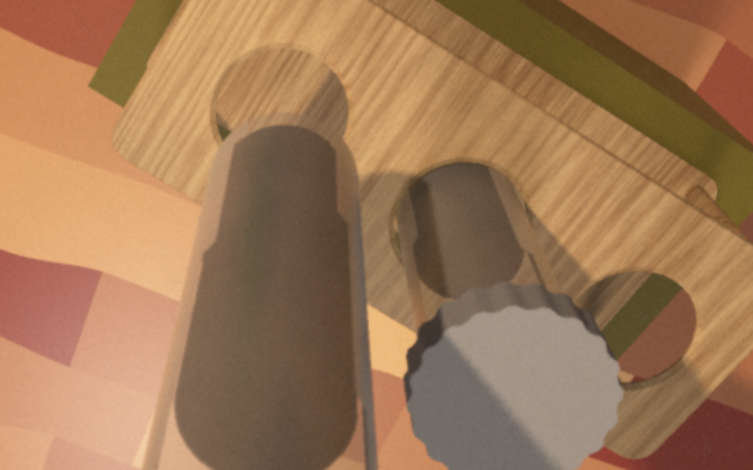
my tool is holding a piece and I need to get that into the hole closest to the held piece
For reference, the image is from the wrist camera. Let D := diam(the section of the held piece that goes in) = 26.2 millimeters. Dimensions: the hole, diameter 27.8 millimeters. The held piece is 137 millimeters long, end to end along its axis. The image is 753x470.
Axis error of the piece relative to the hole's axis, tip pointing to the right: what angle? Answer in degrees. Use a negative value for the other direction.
0.1
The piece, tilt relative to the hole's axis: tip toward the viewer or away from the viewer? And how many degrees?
toward, 2.6 deg
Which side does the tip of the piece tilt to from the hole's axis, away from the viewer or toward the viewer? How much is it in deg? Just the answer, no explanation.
toward, 2.6 deg
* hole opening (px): [281, 115]
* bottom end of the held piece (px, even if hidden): [283, 181]
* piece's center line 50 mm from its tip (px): [272, 313]
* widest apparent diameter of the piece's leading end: 133 px
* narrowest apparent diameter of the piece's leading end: 124 px
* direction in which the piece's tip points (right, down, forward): [0.12, -0.48, 0.87]
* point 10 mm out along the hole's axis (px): [280, 129]
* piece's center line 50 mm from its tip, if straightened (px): [275, 299]
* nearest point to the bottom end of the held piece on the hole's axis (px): [275, 180]
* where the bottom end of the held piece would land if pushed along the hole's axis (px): [288, 115]
